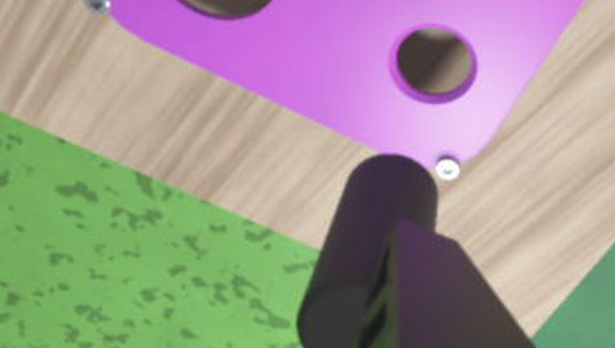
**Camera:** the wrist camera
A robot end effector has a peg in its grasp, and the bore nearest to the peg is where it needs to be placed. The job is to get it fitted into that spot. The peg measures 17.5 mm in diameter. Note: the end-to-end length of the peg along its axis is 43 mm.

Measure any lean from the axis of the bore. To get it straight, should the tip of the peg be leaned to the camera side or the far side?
Lean it 11° to the camera side.
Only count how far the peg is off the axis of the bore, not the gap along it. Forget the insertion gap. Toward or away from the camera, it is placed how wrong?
Too far away from the camera
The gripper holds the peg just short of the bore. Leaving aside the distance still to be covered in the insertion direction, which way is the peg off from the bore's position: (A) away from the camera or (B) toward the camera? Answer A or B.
A
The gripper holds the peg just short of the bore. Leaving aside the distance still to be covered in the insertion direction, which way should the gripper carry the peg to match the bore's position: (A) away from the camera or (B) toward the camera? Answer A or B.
B
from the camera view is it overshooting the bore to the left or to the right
to the left
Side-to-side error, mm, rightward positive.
-2.4 mm
